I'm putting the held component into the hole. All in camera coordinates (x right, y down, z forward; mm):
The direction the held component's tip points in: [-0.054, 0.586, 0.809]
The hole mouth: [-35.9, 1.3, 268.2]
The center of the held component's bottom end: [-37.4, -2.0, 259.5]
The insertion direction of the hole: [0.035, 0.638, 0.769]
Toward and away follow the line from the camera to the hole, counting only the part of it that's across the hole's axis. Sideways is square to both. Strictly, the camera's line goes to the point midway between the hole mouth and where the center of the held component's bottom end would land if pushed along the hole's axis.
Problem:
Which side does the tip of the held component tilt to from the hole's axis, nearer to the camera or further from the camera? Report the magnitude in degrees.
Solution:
5° further
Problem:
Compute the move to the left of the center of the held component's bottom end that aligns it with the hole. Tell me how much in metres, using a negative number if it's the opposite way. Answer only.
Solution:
-0.0020
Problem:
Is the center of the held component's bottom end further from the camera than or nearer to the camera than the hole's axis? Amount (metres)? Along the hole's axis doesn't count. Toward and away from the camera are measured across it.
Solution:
0.0026 m nearer
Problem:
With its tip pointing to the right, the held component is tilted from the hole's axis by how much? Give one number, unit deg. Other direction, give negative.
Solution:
-4
